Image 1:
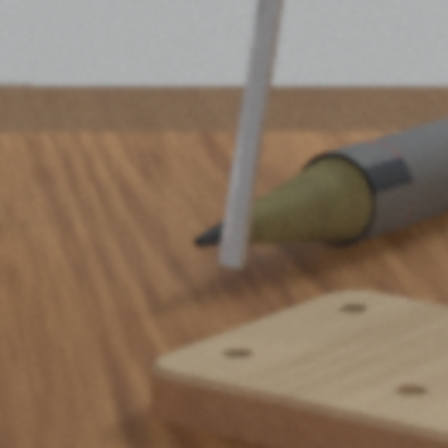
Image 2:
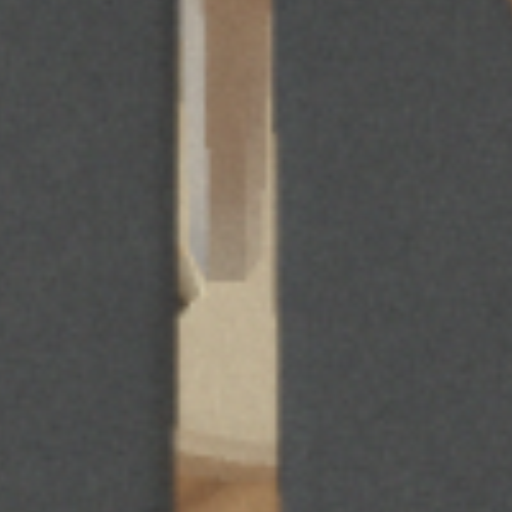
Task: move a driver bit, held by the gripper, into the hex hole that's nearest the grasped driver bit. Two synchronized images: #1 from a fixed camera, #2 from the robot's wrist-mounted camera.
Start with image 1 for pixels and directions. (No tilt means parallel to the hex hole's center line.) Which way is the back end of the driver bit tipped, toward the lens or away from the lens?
Away from the lens
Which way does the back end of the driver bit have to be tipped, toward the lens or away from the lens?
Toward the lens
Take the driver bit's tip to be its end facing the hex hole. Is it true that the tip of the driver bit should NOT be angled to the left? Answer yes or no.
yes
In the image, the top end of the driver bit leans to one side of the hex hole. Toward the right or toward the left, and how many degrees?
Toward the right, 7°
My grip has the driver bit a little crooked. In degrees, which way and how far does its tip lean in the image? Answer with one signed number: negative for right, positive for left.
7°
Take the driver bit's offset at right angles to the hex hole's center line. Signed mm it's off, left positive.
1 mm
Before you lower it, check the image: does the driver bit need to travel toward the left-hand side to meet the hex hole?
No
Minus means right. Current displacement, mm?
1 mm
